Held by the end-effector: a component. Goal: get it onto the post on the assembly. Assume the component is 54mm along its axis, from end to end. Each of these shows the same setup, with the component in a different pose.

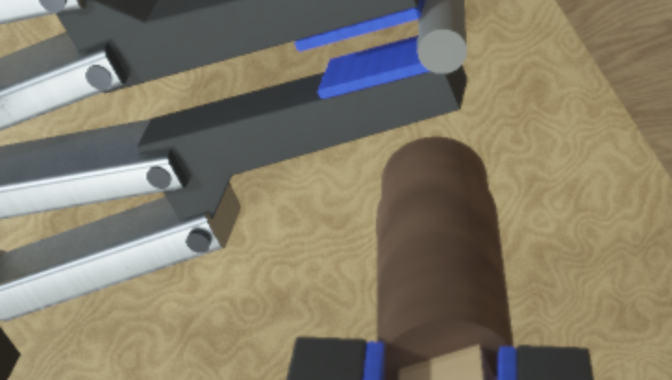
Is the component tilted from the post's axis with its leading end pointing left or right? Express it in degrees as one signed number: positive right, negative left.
-2
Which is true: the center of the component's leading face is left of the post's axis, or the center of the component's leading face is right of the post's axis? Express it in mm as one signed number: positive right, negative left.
-1.3
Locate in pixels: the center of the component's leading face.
(434, 181)

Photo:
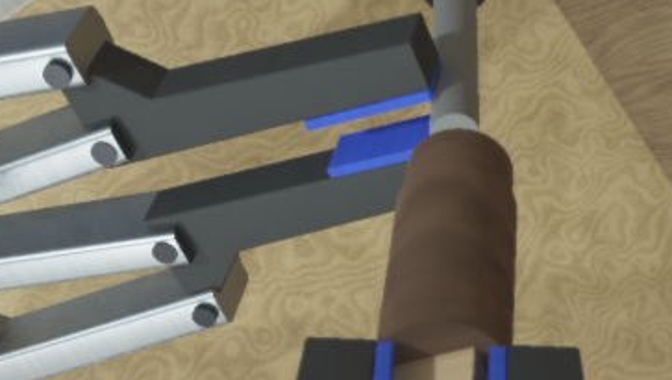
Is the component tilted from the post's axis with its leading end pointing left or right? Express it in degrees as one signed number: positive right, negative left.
3
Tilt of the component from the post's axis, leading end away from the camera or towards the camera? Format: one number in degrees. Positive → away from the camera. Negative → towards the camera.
-3
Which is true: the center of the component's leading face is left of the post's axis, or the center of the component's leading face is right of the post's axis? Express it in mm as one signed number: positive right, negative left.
0.7
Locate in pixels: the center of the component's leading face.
(459, 172)

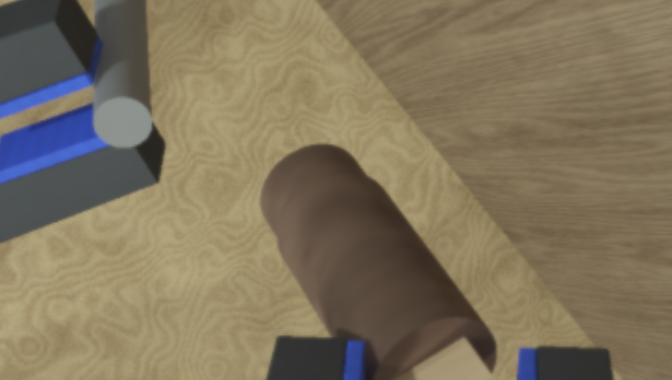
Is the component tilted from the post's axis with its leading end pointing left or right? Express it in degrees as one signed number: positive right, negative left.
-15
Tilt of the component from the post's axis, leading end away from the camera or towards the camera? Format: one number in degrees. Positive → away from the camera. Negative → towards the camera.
-1
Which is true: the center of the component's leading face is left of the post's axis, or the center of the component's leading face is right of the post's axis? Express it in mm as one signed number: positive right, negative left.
23.7
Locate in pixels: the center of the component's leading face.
(310, 189)
